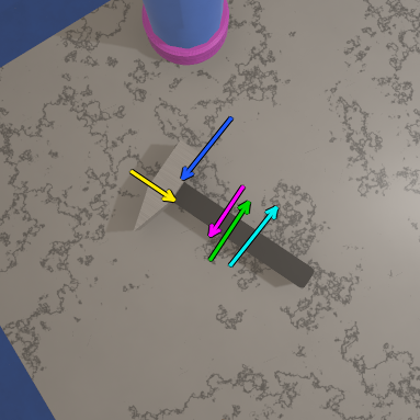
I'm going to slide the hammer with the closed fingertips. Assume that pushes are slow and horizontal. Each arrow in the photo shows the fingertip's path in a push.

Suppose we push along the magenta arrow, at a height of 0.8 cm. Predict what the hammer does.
It slides, and turns clockwise by about 35° (seen from above).
